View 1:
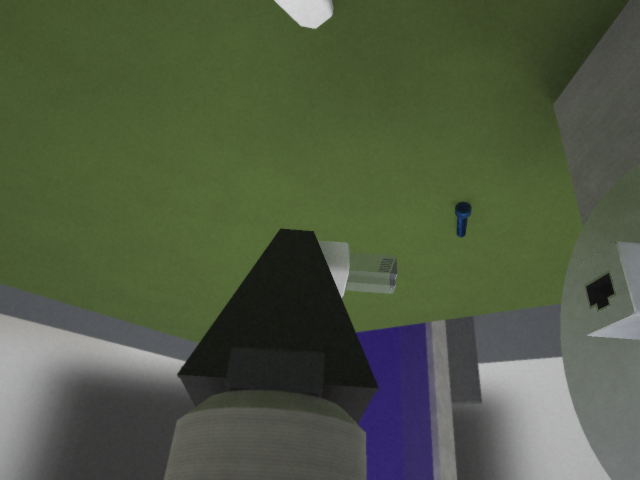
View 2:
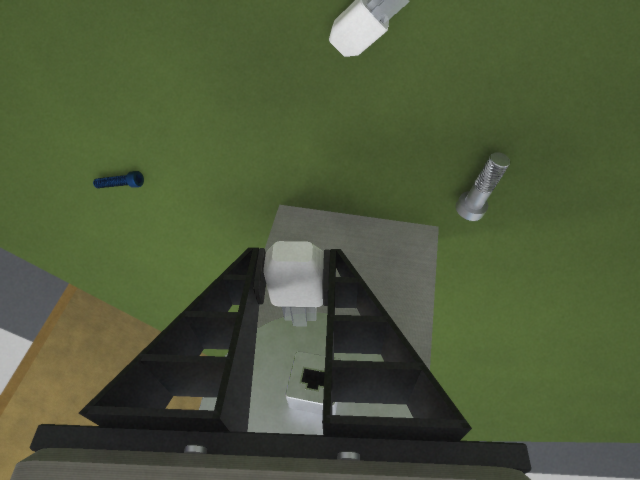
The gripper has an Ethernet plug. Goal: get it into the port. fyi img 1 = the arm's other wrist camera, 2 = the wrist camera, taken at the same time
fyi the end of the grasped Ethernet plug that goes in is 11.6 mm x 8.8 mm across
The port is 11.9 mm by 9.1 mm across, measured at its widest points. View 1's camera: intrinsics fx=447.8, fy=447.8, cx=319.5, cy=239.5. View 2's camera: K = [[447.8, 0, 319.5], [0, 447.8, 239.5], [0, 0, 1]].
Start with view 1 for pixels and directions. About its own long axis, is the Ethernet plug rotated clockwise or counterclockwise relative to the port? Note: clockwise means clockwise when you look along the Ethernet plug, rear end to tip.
counterclockwise
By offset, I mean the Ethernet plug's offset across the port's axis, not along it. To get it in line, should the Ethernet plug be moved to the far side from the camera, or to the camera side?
To the camera side, 3.1 mm.
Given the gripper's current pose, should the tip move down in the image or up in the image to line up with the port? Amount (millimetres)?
0.2 mm up
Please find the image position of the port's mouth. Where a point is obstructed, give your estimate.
x=599, y=290
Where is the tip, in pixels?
x=393, y=274
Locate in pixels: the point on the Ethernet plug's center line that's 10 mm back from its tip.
x=361, y=272
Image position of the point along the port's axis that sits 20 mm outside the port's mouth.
x=537, y=285
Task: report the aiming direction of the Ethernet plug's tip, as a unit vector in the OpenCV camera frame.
[1.00, 0.08, 0.03]
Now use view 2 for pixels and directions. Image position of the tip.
x=301, y=312
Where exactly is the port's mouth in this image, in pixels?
x=314, y=377
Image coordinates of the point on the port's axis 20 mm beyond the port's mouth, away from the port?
x=313, y=362
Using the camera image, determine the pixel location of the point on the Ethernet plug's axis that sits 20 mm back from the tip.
x=297, y=285
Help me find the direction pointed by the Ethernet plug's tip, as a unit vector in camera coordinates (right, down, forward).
[0.03, 0.59, 0.81]
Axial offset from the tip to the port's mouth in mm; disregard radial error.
64.7 mm
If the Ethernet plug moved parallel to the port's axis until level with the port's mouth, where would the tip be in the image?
x=309, y=374
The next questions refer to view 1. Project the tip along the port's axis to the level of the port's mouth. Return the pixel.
x=593, y=290
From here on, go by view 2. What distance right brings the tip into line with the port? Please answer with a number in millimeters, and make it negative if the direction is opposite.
2.4
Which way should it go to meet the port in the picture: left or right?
Right
